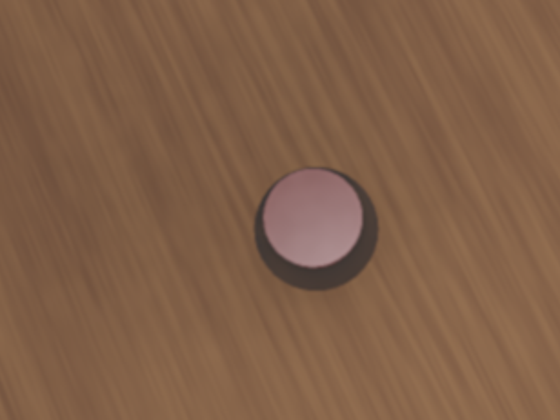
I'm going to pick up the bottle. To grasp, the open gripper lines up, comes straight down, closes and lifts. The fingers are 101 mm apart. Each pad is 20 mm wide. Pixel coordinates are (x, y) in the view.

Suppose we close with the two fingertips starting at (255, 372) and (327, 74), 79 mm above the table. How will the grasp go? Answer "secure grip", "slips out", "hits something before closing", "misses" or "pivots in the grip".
secure grip
